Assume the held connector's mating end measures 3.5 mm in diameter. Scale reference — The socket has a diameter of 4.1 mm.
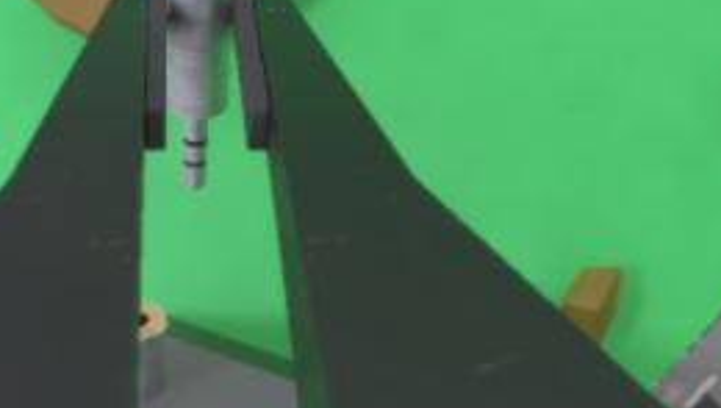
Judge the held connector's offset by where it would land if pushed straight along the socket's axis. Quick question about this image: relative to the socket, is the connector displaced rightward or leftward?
It's displaced rightward.
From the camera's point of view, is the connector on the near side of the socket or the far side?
The near side.
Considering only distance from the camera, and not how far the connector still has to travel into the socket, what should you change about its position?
Move it farther from the camera
